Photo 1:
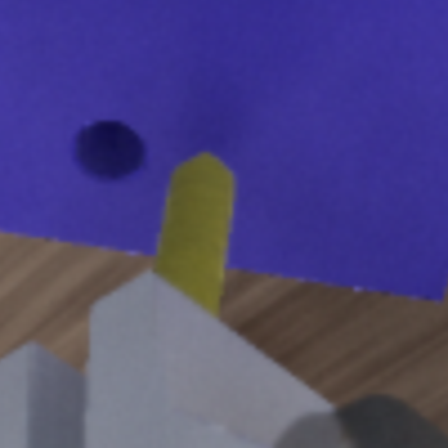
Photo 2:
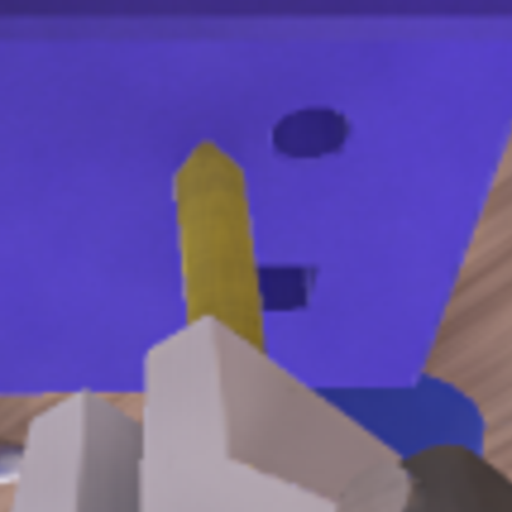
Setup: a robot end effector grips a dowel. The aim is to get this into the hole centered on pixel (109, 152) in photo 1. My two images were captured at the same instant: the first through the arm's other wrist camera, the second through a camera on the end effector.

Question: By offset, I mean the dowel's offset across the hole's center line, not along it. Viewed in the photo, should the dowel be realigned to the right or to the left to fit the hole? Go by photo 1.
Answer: Left
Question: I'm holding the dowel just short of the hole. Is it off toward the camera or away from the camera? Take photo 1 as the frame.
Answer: It's off toward the camera.
